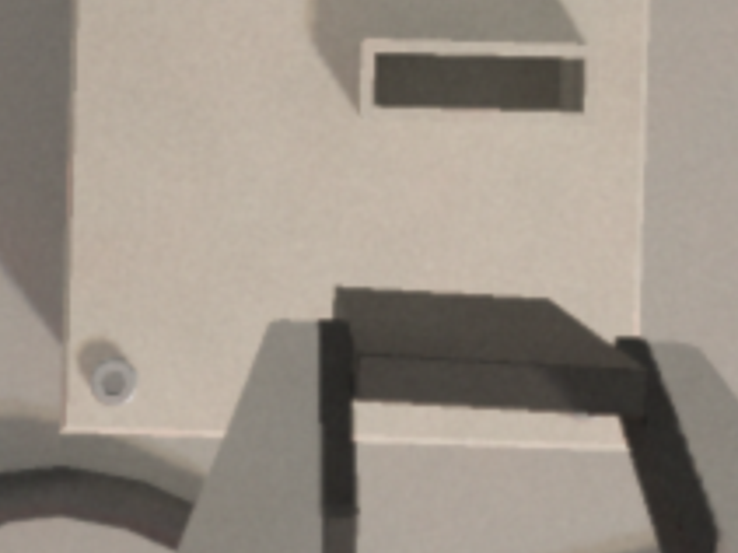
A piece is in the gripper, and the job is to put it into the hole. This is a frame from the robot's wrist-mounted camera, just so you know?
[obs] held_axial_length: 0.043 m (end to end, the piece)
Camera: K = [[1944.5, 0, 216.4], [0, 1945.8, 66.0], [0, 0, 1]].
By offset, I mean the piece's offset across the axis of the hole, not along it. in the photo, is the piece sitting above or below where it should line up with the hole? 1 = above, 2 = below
2
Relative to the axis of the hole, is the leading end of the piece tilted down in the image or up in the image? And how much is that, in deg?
down, 1°
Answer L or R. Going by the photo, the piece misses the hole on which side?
L
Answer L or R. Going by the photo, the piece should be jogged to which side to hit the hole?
R
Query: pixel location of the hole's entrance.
(479, 82)
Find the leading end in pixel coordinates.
(440, 310)
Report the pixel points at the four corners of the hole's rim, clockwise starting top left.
(374, 51), (586, 57), (584, 113), (372, 107)
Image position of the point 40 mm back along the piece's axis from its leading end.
(495, 379)
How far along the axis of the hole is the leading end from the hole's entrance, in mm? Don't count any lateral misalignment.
Can't tell exactly when looking along the axis: roughly 8 to 28 mm. A side view would help.
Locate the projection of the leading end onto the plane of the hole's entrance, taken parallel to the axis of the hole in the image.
(417, 278)
